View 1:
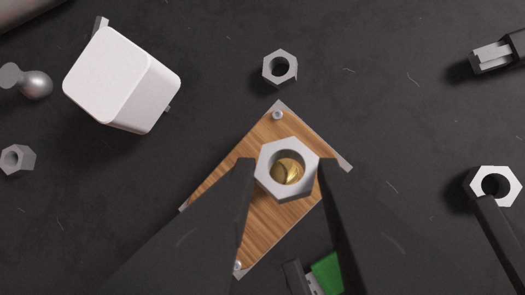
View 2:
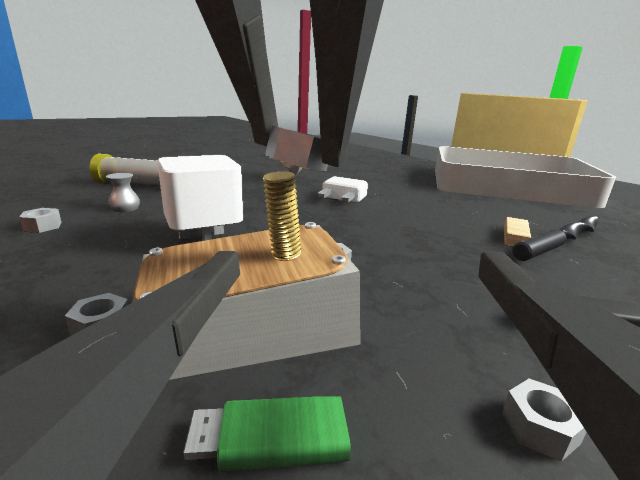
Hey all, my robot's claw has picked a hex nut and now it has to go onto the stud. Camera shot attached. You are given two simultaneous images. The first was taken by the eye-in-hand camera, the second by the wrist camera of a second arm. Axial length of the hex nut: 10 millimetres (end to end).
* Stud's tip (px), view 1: (270, 175)
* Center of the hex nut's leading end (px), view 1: (286, 174)
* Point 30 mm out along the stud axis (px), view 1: (244, 178)
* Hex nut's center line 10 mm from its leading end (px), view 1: (286, 166)
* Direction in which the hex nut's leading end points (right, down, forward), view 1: [0.09, 0.34, 0.94]
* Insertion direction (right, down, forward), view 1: [0.29, 0.06, 0.96]
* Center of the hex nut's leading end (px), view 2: (295, 163)
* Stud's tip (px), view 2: (279, 175)
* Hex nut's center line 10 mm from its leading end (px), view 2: (302, 134)
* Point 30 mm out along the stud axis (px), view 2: (270, 85)
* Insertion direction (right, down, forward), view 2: [0.05, 0.91, 0.42]
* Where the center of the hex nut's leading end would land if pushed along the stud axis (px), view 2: (296, 176)
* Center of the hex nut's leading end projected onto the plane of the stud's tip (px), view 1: (289, 174)

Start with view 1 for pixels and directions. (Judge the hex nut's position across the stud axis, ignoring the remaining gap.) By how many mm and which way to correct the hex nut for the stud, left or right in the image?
7.1 mm left

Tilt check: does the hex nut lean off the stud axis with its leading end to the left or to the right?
Left

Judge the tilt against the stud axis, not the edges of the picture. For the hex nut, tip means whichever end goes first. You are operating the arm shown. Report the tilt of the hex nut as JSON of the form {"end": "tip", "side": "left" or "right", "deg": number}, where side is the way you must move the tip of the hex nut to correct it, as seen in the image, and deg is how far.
{"end": "tip", "side": "right", "deg": 11}

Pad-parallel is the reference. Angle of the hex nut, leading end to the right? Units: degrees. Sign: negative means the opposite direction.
0

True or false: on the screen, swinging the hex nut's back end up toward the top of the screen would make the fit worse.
True

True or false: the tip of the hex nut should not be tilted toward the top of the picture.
False

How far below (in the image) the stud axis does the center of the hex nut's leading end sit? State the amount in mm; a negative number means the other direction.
-0.3
